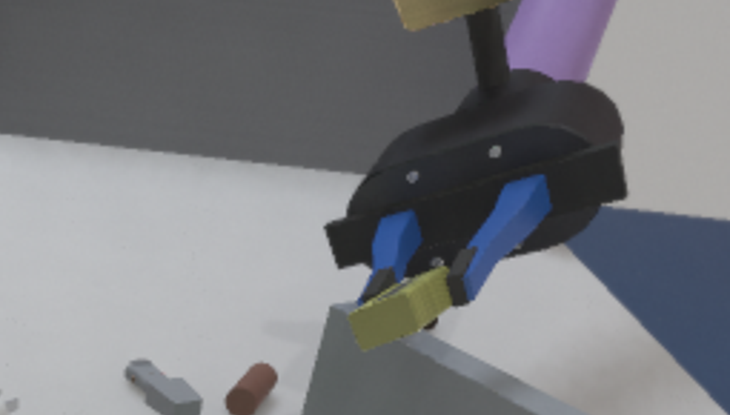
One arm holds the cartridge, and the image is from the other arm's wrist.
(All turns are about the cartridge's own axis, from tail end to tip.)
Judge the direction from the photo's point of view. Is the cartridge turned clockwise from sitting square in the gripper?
no
